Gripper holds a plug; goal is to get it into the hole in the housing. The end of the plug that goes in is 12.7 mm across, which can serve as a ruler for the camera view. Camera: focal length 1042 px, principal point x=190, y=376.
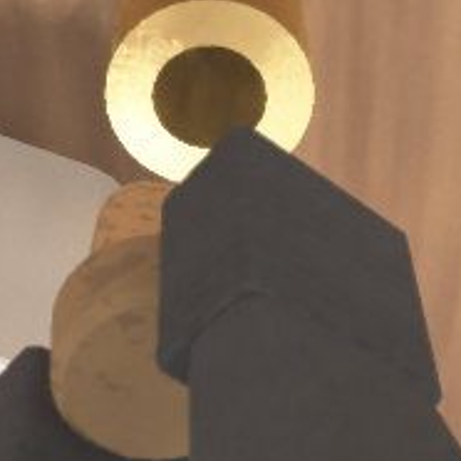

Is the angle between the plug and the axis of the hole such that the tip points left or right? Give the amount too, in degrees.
left, 6°
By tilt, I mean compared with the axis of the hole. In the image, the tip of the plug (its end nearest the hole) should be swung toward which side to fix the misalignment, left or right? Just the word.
right
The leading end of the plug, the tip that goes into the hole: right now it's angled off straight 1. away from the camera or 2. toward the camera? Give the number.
1
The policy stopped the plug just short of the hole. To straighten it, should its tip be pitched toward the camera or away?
Its tip should be pitched toward the camera.
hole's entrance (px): x=209, y=99
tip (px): x=145, y=225
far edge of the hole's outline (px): x=205, y=148
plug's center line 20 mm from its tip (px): x=159, y=348
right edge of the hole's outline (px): x=266, y=103
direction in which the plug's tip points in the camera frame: [-0.09, -0.62, 0.78]
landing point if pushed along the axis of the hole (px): x=158, y=97
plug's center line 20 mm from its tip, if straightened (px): x=131, y=369
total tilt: 9°
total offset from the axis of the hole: 5.8 mm
